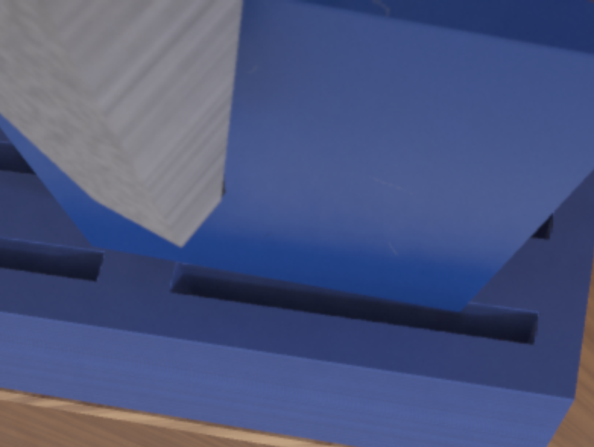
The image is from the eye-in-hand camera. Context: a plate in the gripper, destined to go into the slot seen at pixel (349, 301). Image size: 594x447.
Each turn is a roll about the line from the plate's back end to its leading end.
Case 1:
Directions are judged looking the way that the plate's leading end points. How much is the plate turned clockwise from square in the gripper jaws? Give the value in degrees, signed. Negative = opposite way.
-24
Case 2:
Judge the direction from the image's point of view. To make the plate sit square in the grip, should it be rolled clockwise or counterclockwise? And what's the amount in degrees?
clockwise, 24°
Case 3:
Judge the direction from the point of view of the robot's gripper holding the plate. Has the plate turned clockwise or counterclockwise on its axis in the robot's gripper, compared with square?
counterclockwise
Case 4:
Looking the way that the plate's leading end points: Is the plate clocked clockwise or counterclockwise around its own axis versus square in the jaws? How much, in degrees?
counterclockwise, 24°
